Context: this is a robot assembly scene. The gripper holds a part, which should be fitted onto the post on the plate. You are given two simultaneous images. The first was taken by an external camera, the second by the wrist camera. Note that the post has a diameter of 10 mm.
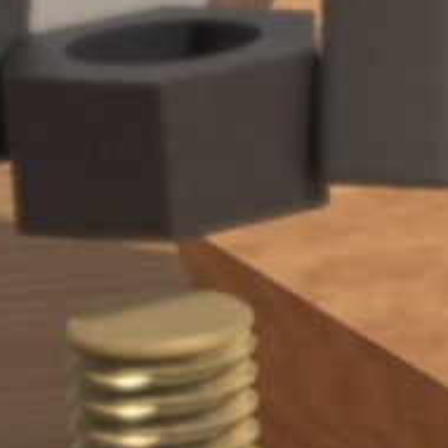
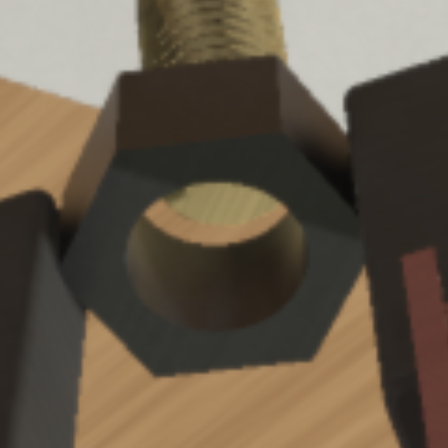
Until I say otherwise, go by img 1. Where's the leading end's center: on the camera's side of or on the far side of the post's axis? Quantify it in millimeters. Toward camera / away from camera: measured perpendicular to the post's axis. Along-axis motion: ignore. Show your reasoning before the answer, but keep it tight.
Img 1: leading end at (175, 199), post at (159, 315)
Img 2: leading end at (215, 173), post at (225, 164)
Let g be the gap along the axis, d the offset away from img 1's camera, and s the offset to the right in img 1
s ≈ 1.1 mm
In img 1 it looks 6.0 mm out along the axis: 0.95 g + 0.3 d = 6.0
In img 2 it looks 0.4 mm out along the axis: 0.55 g - 0.7 d - 0.46 s = 0.4
Solving: g = 5.4 mm, d = 2.9 mm
=> Far side, 2.9 mm

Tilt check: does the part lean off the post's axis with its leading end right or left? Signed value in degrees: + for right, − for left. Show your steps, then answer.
Leading end at (175, 199)
10 mm back along its center line: (160, 13)
If it were straight, that would be at (168, 14)
The difference has a component of 8.5 px left
At about 19.45 px/mm, that's 8.5 / 19.45 = 0.4 mm
Its tail end leans asin(0.4 / 10) = 2° that way, so its leading end points right
=> 2

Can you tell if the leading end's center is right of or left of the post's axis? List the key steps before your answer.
Leading end at (175, 199), post at (159, 315)
Gap along the axis ≈ 5.3 mm
Pushed straight on, it lands at (179, 297)
Its miss has a component of 21.0 px right
Scale that way ≈ 19.36 px/mm
Offset = 21.0 / 19.36 = 1.1 mm
=> Right
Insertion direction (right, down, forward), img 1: [0.01, 0.99, 0.17]
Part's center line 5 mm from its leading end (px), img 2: (216, 222)
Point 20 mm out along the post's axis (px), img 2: (248, 366)
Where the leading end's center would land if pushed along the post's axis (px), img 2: (210, 125)
